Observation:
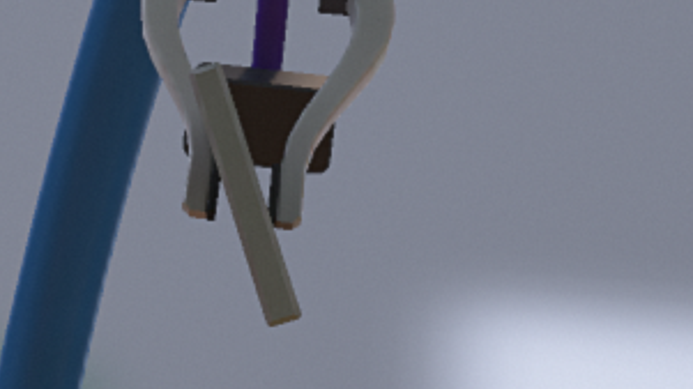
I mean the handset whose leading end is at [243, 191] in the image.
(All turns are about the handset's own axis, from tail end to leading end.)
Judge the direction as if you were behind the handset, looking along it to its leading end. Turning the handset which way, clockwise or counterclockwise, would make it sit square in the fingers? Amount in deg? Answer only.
Counterclockwise, 24 deg
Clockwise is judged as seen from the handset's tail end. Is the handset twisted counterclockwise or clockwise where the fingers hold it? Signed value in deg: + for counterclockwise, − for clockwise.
-24
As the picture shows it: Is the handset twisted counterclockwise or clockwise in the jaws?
Counterclockwise
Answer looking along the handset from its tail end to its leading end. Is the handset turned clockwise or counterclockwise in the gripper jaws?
Clockwise
